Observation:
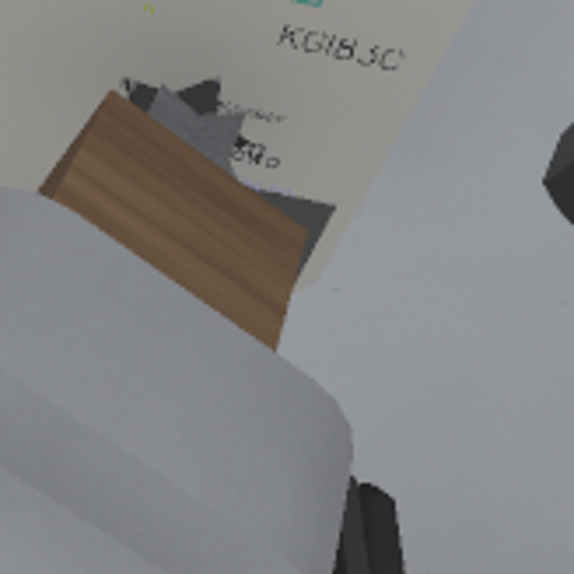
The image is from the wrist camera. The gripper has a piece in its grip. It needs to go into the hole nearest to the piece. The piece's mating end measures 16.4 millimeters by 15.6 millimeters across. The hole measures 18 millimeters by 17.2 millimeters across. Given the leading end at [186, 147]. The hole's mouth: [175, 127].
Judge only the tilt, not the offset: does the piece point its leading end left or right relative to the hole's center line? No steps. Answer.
Right

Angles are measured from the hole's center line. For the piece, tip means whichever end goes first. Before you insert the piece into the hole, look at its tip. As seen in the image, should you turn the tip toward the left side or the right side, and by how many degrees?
The left side, 9.1 degrees

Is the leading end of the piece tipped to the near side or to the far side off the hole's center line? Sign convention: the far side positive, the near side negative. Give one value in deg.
+13.2

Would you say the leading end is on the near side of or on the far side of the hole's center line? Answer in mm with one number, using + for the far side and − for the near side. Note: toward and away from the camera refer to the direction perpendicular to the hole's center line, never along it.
-1

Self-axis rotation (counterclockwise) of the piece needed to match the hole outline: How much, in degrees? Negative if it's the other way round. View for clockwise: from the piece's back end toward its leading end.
+18.3

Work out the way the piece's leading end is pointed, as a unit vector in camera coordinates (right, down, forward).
[0.29, -0.69, 0.67]

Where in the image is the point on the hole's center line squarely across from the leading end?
[173, 151]

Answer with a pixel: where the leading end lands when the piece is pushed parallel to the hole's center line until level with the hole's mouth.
[189, 123]

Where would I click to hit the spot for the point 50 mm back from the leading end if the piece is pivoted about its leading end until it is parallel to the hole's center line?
[149, 516]

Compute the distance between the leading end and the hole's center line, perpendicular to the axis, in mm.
2 mm
